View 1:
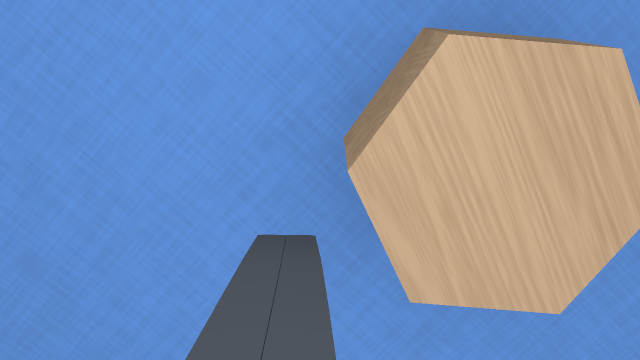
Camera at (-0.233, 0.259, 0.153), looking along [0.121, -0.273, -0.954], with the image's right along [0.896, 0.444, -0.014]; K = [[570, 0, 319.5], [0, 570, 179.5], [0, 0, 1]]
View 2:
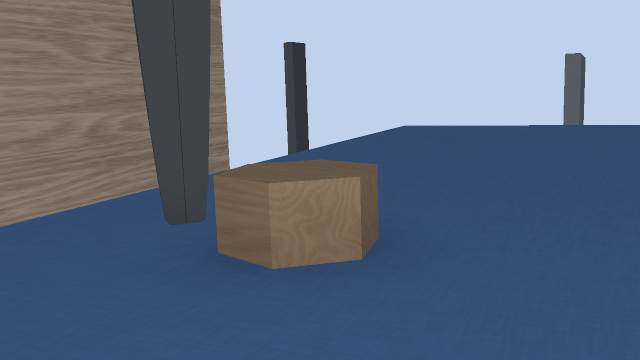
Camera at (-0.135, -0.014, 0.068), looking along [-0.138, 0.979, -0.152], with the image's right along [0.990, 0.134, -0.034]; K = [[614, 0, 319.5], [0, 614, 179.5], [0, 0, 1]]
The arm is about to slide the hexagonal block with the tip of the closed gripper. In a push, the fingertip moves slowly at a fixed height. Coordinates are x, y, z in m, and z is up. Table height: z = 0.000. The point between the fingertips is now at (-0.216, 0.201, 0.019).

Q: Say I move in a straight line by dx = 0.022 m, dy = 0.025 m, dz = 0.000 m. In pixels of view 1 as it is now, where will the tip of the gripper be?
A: (408, 195)

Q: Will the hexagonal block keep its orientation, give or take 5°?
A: Yes

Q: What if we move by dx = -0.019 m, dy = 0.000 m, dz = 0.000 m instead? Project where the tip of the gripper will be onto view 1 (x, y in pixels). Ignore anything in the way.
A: (217, 210)

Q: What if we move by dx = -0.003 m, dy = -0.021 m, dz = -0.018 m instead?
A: (252, 272)

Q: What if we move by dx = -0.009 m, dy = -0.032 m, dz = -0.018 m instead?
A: (219, 293)

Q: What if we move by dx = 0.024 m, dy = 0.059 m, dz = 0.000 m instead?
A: (488, 75)

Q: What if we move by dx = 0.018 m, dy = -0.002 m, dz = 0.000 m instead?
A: (346, 277)
